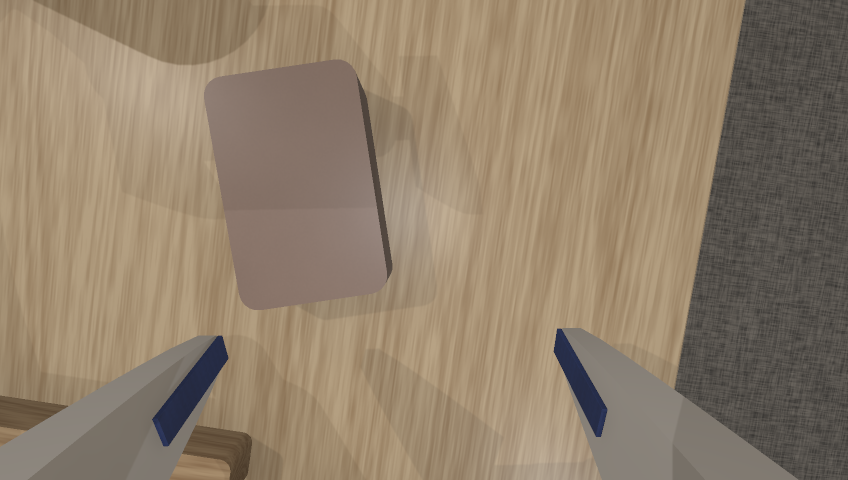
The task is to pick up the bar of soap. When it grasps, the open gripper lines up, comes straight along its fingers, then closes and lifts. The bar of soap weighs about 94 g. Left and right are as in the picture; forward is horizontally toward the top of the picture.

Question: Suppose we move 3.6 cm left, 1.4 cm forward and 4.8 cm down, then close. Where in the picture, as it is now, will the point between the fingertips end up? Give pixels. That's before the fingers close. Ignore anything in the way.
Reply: [316, 272]

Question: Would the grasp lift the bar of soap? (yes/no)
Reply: yes
